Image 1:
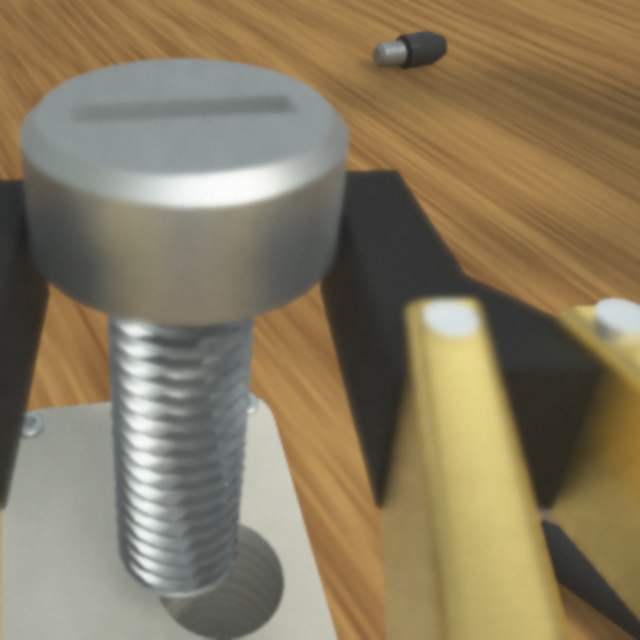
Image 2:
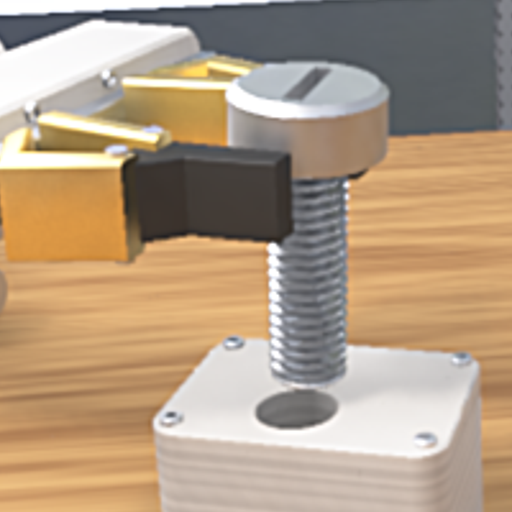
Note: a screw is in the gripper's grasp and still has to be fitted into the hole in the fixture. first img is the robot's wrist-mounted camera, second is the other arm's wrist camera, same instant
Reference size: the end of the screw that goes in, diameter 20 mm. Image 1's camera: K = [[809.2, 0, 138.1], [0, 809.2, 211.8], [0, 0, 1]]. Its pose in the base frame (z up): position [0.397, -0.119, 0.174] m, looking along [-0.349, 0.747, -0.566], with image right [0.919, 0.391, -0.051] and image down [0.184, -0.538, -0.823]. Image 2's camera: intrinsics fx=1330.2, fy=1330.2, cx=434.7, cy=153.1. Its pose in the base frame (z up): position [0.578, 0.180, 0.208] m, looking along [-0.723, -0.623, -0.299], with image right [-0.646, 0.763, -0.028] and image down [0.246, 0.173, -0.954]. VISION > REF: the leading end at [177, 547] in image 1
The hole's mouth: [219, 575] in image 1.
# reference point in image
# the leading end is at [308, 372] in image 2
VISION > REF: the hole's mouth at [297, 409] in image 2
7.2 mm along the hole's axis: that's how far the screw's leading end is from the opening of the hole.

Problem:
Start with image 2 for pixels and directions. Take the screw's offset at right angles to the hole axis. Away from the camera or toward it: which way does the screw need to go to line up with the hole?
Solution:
toward

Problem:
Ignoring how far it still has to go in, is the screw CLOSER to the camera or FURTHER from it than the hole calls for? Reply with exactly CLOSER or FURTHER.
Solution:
FURTHER

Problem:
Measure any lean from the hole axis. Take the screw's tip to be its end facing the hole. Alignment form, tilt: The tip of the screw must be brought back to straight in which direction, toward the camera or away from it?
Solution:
The tip must be brought back 3.5° toward the camera.

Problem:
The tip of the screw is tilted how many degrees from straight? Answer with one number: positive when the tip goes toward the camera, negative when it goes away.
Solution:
-3.5°

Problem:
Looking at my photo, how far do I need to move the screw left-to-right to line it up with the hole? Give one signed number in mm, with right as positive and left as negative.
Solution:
-3.5 mm

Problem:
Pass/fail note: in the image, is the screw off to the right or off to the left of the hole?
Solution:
Off to the right
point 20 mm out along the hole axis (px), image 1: [220, 501]
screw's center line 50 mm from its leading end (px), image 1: [180, 300]
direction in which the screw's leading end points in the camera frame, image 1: [0.02, 0.86, 0.50]
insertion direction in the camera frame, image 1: [0.05, 0.82, 0.57]
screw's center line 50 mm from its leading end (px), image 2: [308, 191]
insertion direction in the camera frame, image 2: [0.03, 0.95, 0.30]
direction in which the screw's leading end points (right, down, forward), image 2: [-0.03, 0.94, 0.35]
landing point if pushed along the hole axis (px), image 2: [310, 397]
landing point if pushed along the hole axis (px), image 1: [178, 572]
